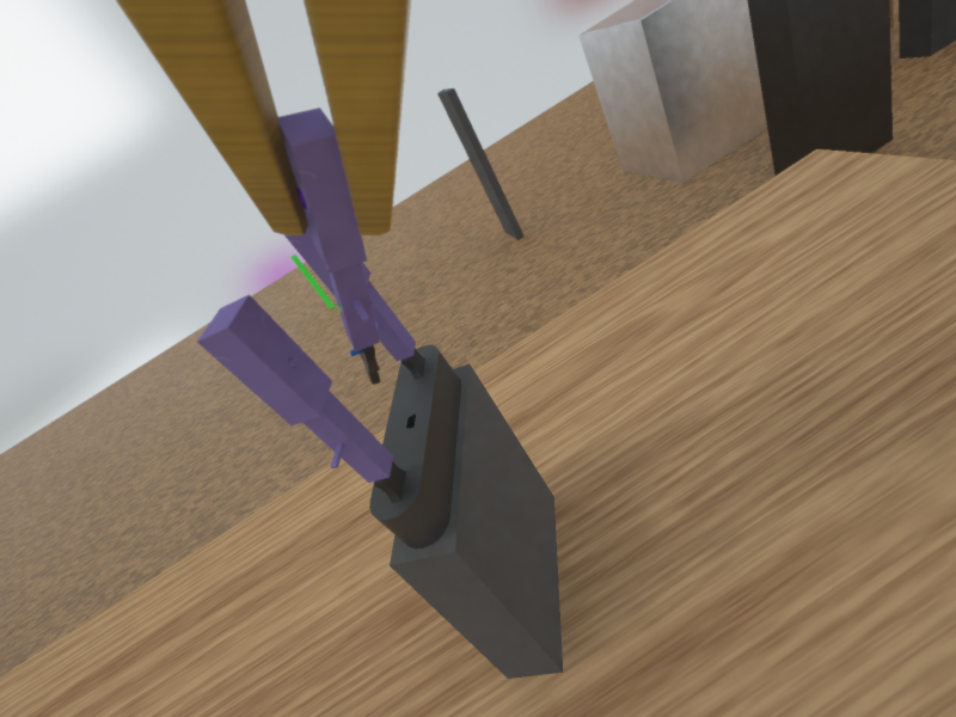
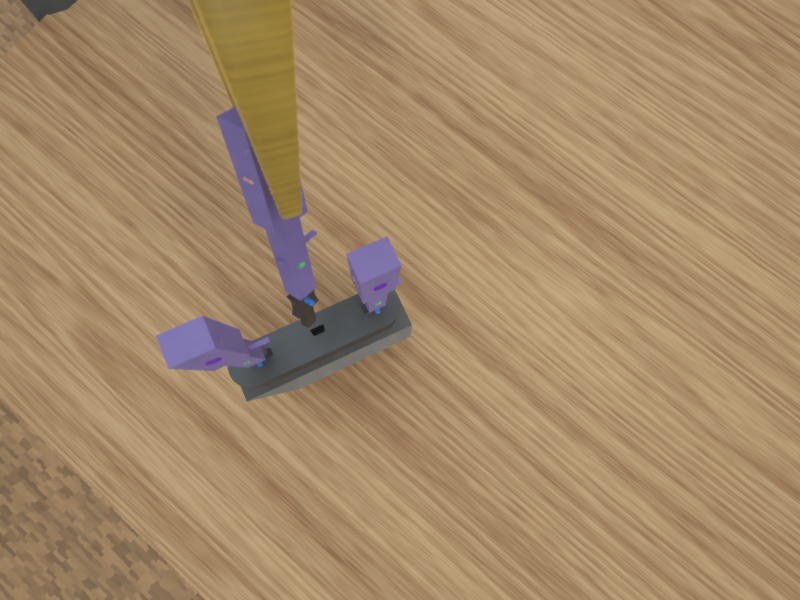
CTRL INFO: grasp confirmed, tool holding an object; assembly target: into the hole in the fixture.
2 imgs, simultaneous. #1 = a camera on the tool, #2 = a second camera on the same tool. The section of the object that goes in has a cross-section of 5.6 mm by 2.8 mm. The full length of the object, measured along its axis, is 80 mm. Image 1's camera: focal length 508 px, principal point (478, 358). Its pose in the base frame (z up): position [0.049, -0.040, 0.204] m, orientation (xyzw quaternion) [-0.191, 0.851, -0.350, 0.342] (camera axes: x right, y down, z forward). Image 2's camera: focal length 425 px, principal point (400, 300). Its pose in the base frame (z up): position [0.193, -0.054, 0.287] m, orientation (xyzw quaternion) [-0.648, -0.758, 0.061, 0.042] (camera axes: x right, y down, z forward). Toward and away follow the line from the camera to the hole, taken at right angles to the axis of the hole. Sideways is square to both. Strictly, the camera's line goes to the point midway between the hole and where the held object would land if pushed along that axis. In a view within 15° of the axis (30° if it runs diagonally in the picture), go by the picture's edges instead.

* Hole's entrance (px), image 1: (411, 421)
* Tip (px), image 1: (374, 379)
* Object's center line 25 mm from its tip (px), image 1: (359, 325)
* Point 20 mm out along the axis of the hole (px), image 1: (377, 383)
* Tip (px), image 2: (310, 323)
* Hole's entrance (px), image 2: (318, 330)
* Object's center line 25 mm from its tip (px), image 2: (297, 278)
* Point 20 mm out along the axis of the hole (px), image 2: (311, 324)
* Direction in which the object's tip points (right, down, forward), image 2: [0.00, 0.63, 0.78]
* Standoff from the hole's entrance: 22 mm
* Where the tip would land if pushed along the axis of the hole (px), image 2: (318, 330)
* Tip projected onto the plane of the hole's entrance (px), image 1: (411, 421)
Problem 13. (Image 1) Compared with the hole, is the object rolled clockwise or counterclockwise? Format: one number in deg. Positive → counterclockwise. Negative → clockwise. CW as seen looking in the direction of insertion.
28
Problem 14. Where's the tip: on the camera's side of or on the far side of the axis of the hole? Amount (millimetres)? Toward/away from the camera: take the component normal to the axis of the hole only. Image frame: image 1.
0 mm
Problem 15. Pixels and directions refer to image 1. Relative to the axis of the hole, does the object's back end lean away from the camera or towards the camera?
Towards
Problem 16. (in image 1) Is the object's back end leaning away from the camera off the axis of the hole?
No
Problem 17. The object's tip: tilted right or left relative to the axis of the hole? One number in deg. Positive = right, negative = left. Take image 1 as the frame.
-16
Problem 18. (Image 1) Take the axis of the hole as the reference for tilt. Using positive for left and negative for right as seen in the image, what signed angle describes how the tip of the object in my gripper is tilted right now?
16°
